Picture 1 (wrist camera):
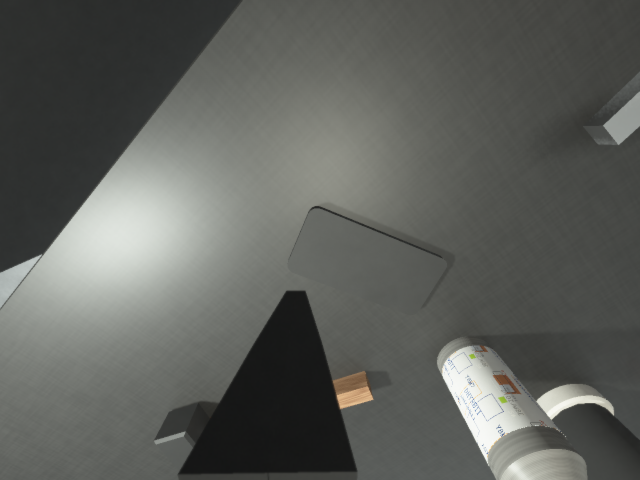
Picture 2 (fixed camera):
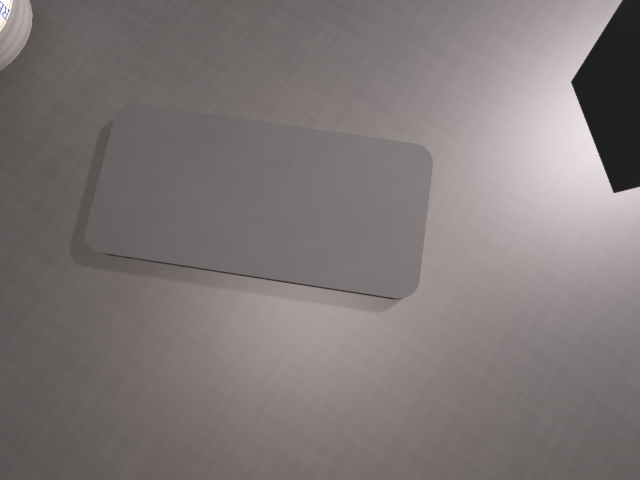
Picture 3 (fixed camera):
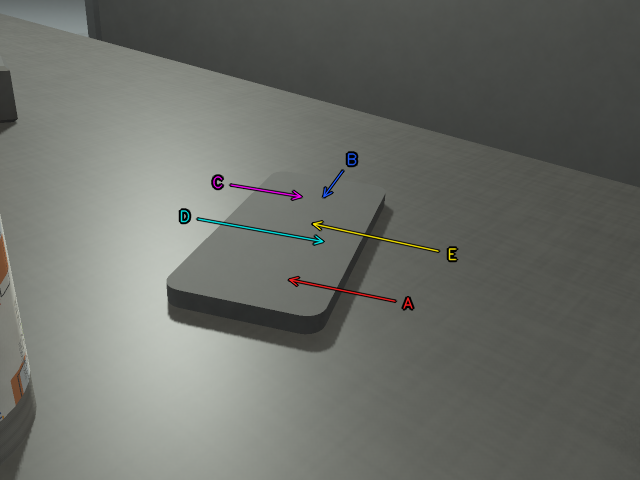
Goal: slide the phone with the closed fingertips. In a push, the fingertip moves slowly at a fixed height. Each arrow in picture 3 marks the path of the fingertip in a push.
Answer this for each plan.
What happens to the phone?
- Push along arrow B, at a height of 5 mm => It slides along with almost no turn.
